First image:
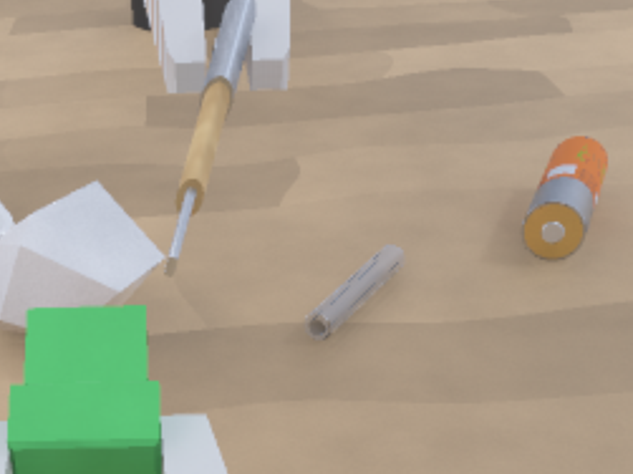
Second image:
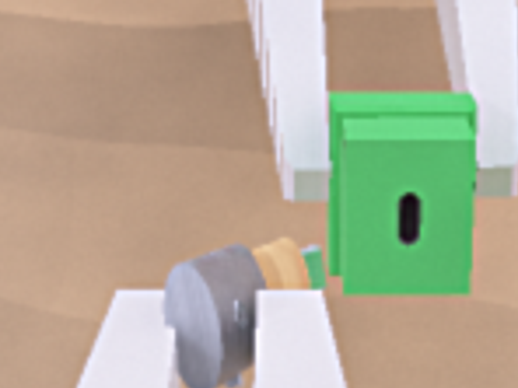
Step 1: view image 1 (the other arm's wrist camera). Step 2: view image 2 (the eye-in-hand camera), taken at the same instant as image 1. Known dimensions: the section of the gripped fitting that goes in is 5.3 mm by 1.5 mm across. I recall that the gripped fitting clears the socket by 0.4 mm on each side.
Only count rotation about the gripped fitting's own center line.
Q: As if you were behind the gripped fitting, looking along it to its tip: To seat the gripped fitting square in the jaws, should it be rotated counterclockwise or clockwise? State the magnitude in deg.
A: clockwise, 10°
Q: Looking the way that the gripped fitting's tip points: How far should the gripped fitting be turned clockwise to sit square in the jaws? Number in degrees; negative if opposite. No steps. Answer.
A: 10
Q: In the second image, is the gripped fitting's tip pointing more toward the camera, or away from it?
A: away
